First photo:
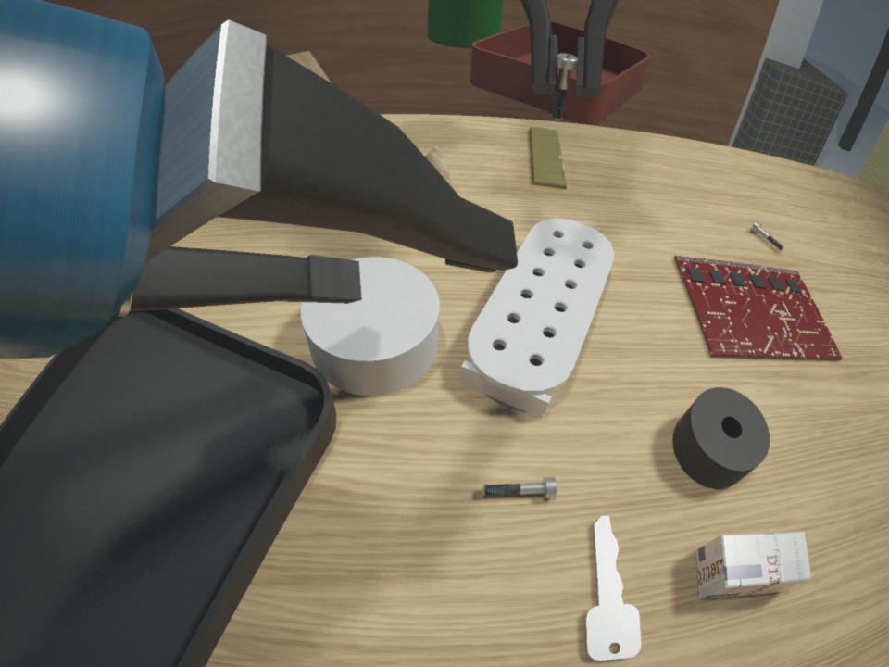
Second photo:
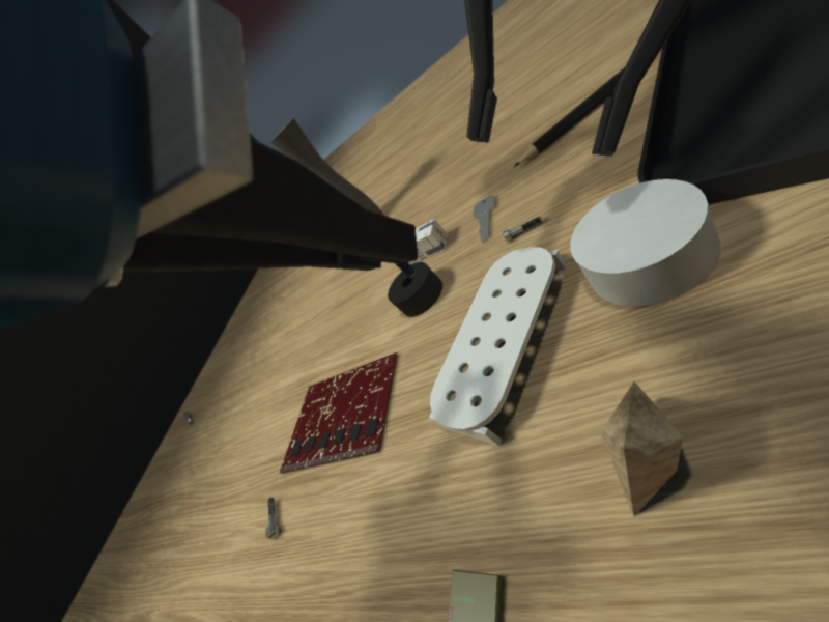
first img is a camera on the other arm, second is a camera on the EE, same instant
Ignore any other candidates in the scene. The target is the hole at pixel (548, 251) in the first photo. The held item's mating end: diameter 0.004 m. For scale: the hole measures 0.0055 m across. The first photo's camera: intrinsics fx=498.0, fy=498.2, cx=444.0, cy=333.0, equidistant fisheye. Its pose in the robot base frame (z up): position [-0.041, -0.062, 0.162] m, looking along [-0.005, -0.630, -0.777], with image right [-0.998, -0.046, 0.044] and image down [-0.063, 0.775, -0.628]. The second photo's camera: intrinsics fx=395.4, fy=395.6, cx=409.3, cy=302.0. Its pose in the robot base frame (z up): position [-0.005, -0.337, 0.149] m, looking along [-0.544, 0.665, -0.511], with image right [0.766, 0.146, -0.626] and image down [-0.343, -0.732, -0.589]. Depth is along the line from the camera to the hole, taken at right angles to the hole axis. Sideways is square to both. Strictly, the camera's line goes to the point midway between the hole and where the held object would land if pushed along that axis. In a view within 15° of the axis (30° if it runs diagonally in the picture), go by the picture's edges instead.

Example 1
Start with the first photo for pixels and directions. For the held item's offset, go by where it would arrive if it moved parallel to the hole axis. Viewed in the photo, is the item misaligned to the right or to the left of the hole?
Left
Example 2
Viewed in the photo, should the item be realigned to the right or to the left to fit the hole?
Right
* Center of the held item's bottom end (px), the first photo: (557, 116)
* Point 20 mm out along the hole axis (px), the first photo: (557, 217)
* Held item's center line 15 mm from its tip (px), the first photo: (563, 80)
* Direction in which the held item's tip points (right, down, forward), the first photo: [-0.04, 0.63, 0.77]
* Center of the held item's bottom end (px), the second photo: (411, 273)
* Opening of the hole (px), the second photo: (488, 370)
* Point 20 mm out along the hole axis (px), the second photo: (464, 347)
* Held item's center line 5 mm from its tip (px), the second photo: (402, 264)
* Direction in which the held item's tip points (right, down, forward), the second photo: [0.62, 0.59, 0.52]
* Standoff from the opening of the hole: 67 mm
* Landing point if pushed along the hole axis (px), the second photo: (505, 367)
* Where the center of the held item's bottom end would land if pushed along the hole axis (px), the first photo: (530, 248)
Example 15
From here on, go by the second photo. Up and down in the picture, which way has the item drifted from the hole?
Up
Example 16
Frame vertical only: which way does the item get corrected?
Toward the bottom
